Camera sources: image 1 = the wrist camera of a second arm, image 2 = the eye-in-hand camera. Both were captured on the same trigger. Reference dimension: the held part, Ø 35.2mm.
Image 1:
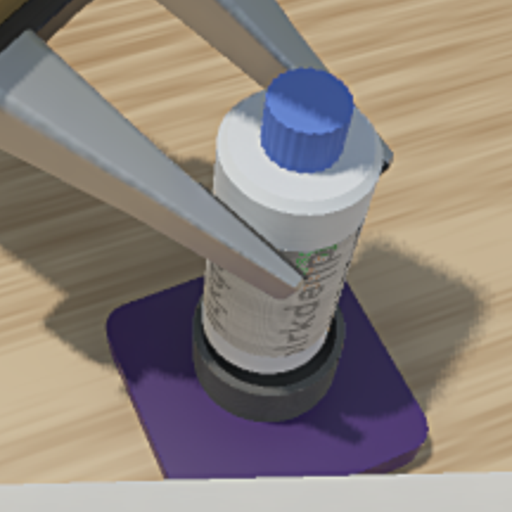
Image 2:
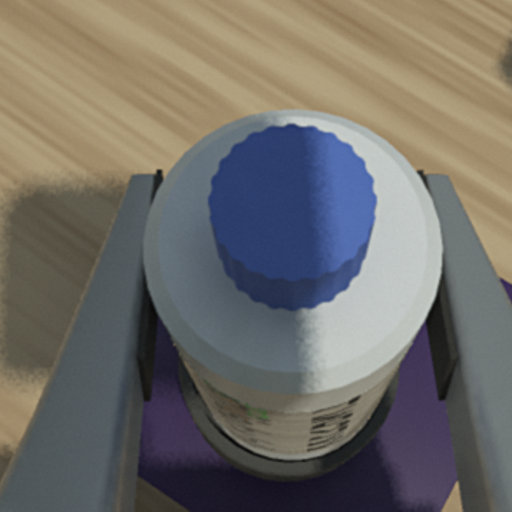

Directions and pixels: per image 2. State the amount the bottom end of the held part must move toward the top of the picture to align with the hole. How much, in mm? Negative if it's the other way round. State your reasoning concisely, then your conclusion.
Bottom at [291, 364], hole at [289, 358]
Gap along the axis ≈ 2.0 mm
Pushed straight in, it lands at [290, 366]
Its miss has a component of 7.6 px toward the bottom of the picture
Scale that way ≈ 5.22 px/mm
Offset = 7.6 / 5.22 = 1.5 mm
=> 1.5

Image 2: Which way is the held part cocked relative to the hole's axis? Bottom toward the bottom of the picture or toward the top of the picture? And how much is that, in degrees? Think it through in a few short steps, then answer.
Bottom at [291, 364]
50 mm back along its center line: [291, 294]
If it were straight, that would be at [306, 302]
The difference has a component of 8.2 px toward the top of the picture
At about 6.99 px/mm, that's 8.2 / 6.99 = 1.2 mm
Its tail end leans asin(1.2 / 50) = 1° that way, so its bottom points toward the bottom of the picture
=> Down, 1°
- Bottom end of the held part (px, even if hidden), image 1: [264, 320]
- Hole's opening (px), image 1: [269, 325]
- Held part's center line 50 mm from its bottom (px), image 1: [287, 212]
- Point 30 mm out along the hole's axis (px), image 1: [277, 268]
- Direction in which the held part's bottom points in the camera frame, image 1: [-0.08, 0.49, 0.87]
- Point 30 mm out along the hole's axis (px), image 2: [296, 325]
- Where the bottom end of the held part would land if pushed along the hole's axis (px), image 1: [264, 323]
